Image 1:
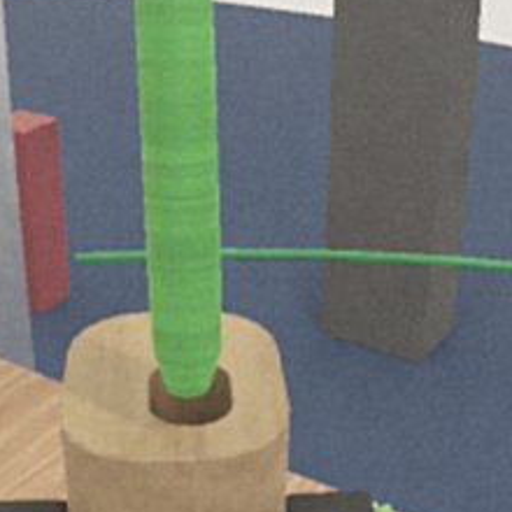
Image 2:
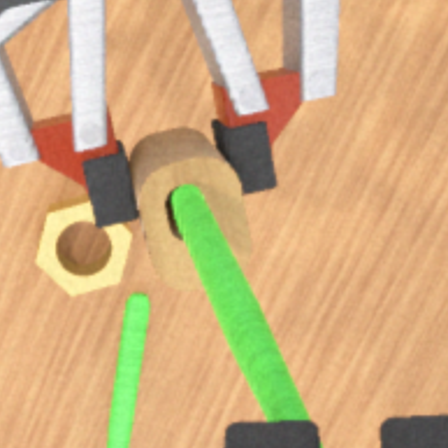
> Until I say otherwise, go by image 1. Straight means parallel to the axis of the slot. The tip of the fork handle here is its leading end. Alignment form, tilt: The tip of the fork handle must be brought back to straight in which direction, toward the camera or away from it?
The tip must be brought back 6° away from the camera.
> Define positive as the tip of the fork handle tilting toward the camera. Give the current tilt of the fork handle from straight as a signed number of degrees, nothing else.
6
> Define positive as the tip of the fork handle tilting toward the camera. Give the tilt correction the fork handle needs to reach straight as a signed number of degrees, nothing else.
-6
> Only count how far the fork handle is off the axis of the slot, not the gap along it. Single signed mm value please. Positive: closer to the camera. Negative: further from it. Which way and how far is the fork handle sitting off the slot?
3.1
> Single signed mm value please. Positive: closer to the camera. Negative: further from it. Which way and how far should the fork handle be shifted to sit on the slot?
-3.1
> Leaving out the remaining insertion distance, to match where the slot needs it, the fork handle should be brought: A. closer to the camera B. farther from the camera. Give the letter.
B
